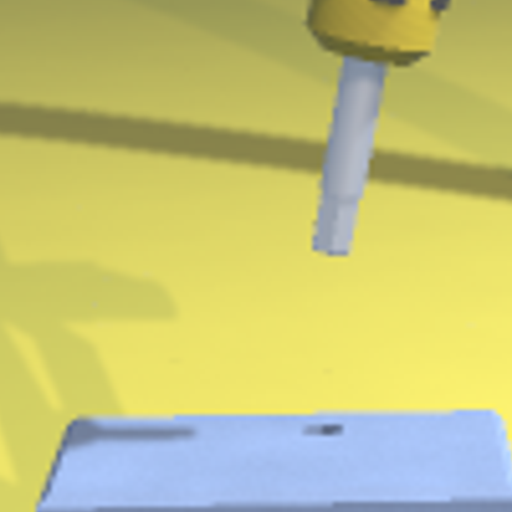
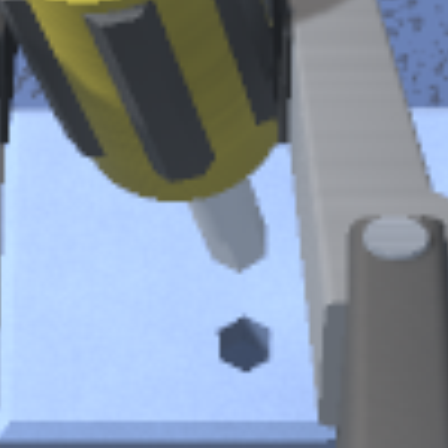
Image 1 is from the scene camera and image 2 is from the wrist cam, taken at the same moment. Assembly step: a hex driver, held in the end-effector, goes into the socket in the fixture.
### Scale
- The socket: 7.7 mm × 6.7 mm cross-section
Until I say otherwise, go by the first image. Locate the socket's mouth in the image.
[322, 429]
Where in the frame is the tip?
[330, 251]
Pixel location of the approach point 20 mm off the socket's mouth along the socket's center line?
[319, 313]
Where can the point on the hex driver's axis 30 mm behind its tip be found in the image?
[363, 72]
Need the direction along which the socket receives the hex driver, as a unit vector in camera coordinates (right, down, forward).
[-0.01, 0.97, 0.25]
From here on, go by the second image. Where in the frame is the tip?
[239, 244]
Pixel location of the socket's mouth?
[245, 344]
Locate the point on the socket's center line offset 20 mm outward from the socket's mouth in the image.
[252, 284]
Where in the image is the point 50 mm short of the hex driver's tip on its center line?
[155, 36]
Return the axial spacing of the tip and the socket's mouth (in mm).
31 mm
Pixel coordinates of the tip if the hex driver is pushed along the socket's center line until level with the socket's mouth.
[230, 340]
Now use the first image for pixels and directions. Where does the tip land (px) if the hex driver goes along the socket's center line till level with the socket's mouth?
[333, 430]
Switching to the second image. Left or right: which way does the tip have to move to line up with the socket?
Right
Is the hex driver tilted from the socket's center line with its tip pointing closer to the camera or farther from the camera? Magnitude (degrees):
Farther, 2°
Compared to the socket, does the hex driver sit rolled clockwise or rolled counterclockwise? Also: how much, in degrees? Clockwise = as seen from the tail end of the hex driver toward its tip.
0°
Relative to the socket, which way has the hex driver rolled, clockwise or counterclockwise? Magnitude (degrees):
0°
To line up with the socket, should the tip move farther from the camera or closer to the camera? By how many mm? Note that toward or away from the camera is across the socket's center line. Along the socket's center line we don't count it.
0 mm
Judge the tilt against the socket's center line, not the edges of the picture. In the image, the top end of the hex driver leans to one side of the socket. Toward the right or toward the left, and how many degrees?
Toward the left, 11°
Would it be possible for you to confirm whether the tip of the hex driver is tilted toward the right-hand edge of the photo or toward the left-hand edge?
It is tilted toward the right-hand edge.
